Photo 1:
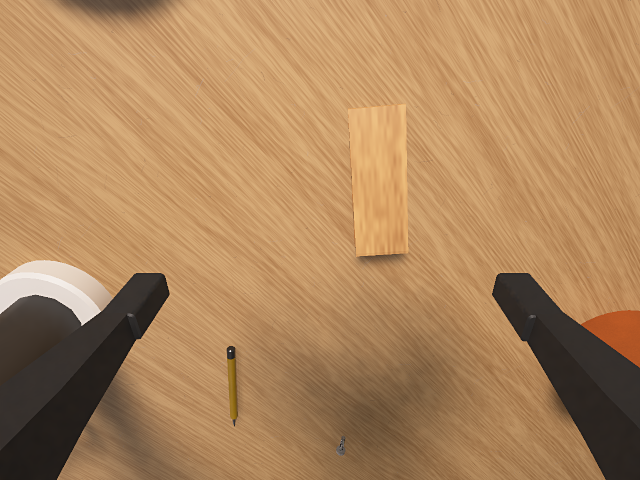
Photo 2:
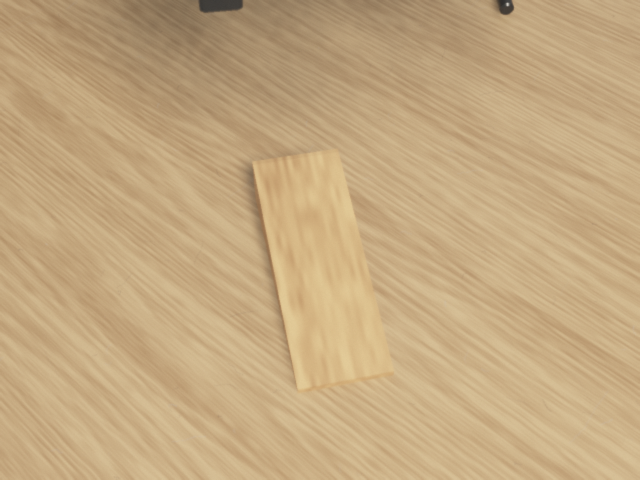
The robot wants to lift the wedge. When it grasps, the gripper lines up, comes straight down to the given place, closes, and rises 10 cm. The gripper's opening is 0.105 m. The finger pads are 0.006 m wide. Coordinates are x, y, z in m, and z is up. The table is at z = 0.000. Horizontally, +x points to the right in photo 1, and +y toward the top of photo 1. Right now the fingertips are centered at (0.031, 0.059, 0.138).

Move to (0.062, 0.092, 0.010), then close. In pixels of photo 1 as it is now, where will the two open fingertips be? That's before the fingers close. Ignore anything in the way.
(294, 114) and (473, 112)

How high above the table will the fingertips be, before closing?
0.010 m

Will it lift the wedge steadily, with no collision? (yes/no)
no

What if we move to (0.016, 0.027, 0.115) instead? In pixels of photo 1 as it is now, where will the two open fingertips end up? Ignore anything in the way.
(169, 316) and (418, 316)

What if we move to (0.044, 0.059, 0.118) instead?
(223, 254) and (507, 253)

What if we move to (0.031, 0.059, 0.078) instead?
(218, 211) and (442, 209)
